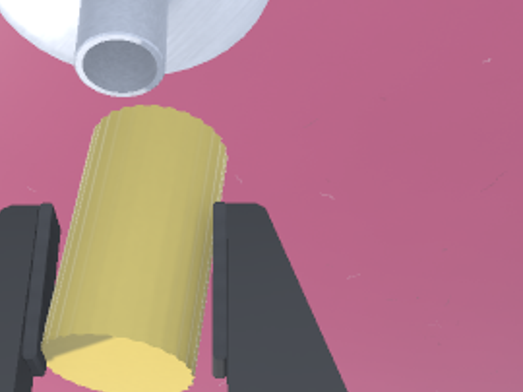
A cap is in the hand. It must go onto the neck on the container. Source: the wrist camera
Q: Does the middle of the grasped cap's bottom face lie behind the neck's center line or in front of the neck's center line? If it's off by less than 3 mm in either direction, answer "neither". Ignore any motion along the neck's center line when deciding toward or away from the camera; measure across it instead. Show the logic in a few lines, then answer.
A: Leading end at x=159, y=150, neck at x=119, y=67
Gap along the axis ≈ 8.0 mm
Pushed straight on, it lands at x=161, y=96
Its miss has a component of 26.5 px away from the viewer
Scale that way ≈ 5.86 px/mm
Offset = 26.5 / 5.86 = 4.5 mm
=> Behind

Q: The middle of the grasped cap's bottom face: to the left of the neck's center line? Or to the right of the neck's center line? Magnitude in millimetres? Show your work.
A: Leading end at x=159, y=150, neck at x=119, y=67
Gap along the axis ≈ 8.0 mm
Pushed straight on, it lands at x=161, y=96
Its miss has a component of 43.5 px to the right
Scale that way ≈ 8.52 px/mm
Offset = 43.5 / 8.52 = 5.1 mm
=> Right, 5.1 mm

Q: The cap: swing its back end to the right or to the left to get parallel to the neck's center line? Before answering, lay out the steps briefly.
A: Leading end at x=159, y=150
20 mm back along its center line: x=129, y=303
If it were straight, that would be at x=152, y=305
The difference has a component of 23.6 px to the left
At about 9.59 px/mm, that's 23.6 / 9.59 = 2.5 mm
Its back end leans asin(2.5 / 20) = 7° that way, so its leading end points to the right
=> Right

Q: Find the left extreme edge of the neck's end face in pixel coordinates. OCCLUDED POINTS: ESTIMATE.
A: x=74, y=64

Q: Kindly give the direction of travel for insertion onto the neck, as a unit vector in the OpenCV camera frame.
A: [0.03, -0.88, 0.47]
